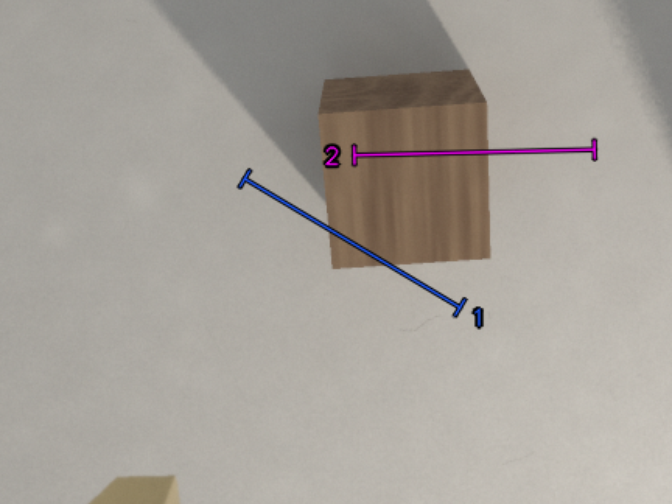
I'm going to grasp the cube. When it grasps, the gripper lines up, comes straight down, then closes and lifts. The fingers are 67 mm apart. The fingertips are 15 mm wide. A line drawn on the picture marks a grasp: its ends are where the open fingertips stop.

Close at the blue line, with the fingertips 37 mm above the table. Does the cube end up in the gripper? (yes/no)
no
